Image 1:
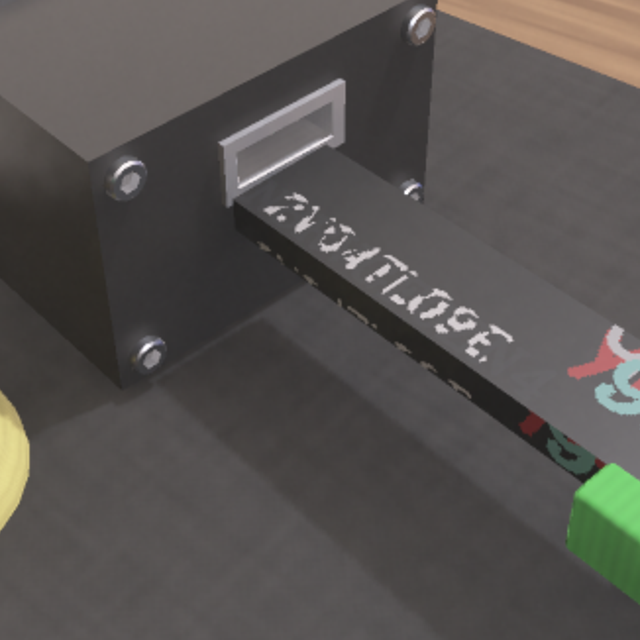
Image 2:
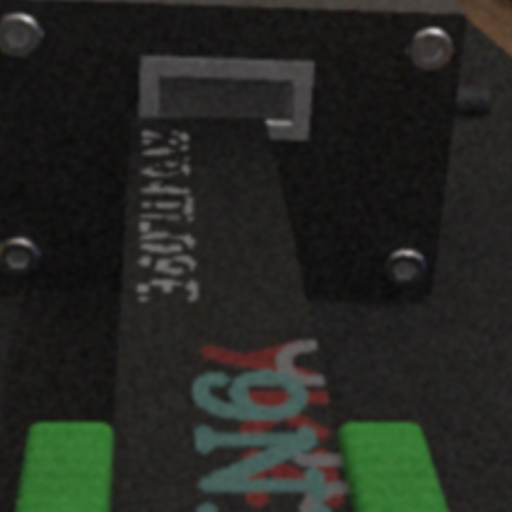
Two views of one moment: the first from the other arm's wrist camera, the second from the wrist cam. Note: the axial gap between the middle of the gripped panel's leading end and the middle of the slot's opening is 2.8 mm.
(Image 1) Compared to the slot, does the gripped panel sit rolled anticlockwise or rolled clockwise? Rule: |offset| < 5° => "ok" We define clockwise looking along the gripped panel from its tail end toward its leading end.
ok
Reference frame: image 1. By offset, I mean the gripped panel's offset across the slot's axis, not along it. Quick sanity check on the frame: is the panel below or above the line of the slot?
Below
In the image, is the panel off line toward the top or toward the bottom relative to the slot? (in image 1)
Toward the bottom
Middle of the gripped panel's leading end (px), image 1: (280, 185)
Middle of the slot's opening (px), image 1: (286, 144)
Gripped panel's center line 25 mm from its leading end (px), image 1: (388, 258)
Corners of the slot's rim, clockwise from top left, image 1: (237, 153), (332, 102), (332, 135), (239, 187)
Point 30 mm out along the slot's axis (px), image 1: (419, 229)
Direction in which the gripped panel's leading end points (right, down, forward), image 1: [-0.63, -0.49, 0.60]
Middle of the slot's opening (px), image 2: (225, 100)
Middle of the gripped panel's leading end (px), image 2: (198, 136)
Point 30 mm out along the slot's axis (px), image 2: (238, 188)
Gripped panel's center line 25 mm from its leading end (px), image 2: (204, 213)
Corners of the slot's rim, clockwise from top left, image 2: (158, 77), (294, 81), (291, 122), (157, 118)
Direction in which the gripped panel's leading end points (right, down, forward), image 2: [-0.02, -0.31, 0.95]
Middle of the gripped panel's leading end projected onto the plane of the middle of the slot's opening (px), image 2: (197, 128)
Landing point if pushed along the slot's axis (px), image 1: (269, 178)
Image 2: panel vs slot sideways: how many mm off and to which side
4.7 mm, left
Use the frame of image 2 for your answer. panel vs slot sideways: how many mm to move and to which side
4.7 mm, right
